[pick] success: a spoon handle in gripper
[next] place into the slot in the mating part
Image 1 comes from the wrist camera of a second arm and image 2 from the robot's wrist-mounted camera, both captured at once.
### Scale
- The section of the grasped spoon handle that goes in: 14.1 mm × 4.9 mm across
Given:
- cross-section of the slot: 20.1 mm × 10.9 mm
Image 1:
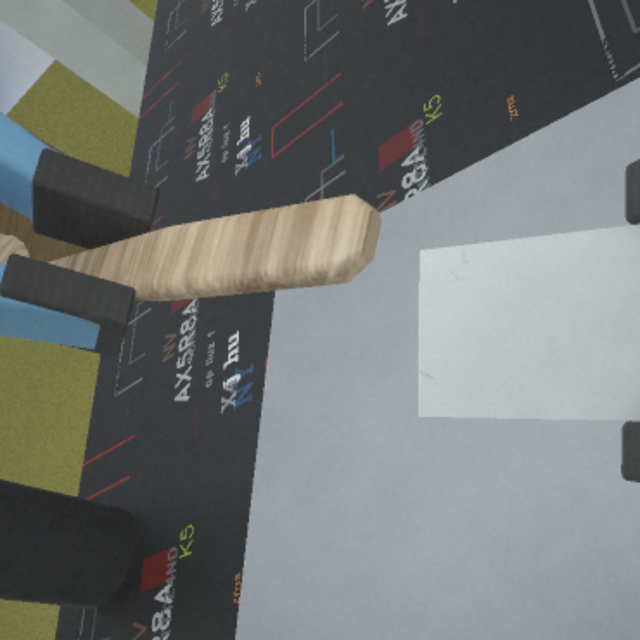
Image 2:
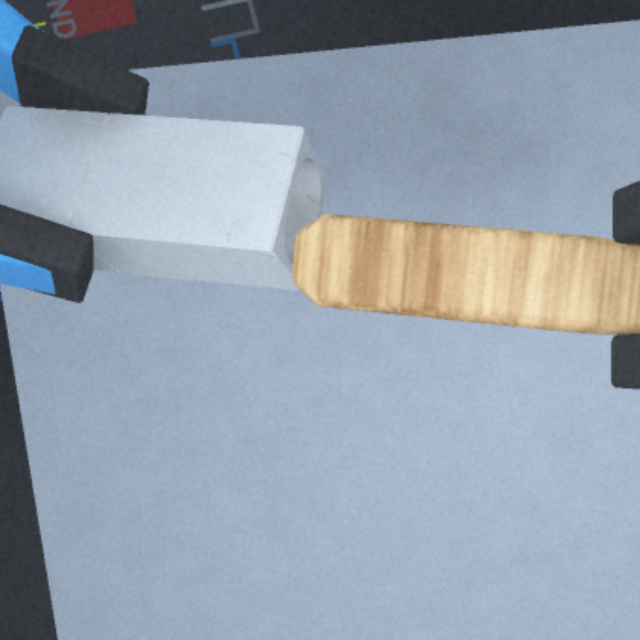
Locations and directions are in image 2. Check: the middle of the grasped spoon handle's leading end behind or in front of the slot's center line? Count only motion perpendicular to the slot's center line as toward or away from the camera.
In front
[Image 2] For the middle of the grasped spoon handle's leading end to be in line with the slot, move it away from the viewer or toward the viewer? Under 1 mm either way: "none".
Away
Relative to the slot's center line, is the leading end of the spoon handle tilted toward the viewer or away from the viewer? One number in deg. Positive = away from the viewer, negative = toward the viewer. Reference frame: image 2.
0
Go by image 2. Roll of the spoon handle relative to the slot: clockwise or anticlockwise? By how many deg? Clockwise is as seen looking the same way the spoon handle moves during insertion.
Anticlockwise, 18°
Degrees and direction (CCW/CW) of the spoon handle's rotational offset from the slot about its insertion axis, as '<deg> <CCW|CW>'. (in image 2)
18 CCW
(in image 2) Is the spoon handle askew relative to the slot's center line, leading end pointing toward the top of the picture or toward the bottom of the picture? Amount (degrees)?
0°
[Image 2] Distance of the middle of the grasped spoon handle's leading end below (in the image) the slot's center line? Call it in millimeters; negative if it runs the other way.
+7.5
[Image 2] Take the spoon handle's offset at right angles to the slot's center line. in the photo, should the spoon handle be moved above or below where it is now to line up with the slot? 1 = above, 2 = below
1
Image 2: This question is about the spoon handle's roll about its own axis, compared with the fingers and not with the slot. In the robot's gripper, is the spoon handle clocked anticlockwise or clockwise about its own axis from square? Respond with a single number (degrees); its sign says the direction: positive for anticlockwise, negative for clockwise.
0
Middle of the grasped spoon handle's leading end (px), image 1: (371, 235)
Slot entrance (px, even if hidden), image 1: (442, 338)
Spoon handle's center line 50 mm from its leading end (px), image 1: (146, 266)
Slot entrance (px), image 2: (303, 211)
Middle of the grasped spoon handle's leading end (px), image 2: (297, 258)
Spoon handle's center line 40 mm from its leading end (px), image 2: (559, 282)
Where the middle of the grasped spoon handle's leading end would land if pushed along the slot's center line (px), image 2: (260, 254)
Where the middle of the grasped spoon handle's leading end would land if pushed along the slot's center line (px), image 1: (406, 230)
